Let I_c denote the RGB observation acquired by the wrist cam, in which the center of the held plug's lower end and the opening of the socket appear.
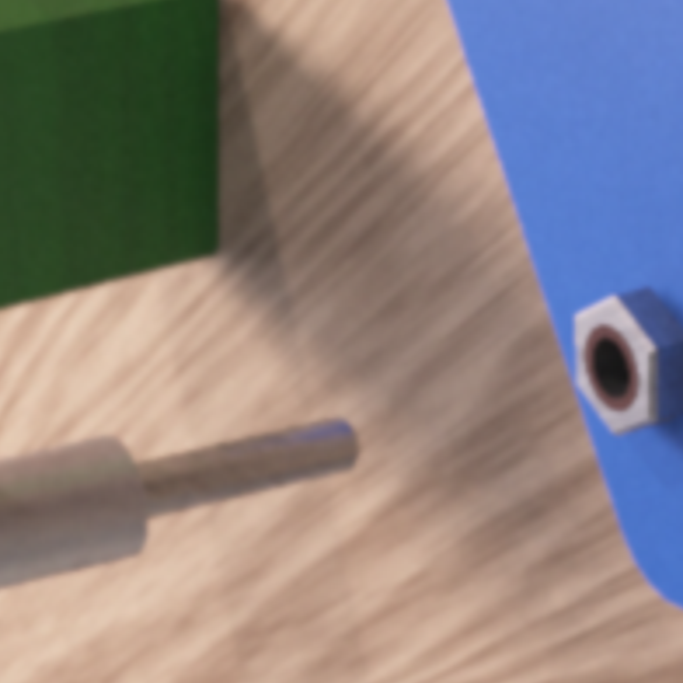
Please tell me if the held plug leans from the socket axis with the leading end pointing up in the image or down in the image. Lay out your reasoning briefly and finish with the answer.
Leading end at (349, 442)
20 mm back along its center line: (93, 502)
If it were straight, that would be at (92, 517)
The difference has a component of 14.1 px up in the image
At about 14.92 px/mm, that's 14.1 / 14.92 = 0.9 mm
Its tail end leans asin(0.9 / 20) = 3° that way, so its leading end points down in the image
Answer: Down

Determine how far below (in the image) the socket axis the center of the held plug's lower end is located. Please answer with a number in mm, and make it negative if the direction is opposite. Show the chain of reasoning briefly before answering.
Leading end at (349, 442), socket at (611, 368)
Gap along the axis ≈ 22.7 mm
Pushed straight in, it lands at (614, 365)
Its miss has a component of 1.9 px up in the image
Scale that way ≈ 13.53 px/mm
Offset = 1.9 / 13.53 = 0.1 mm
Answer: -0.1

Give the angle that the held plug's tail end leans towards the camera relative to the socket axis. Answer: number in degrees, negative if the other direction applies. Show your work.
If it were straight, the held plug would be seen about 63° from end-on
It's seen about 61° from end-on
Its tail end leans 63 - 61 = 2° towards the camera, so its leading end points away from the camera
Answer: 2
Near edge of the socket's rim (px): (628, 363)
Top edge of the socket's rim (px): (602, 337)
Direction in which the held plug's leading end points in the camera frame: [0.89, -0.22, 0.39]
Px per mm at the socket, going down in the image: 13.5
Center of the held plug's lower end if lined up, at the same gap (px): (347, 445)
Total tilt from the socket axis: 4°
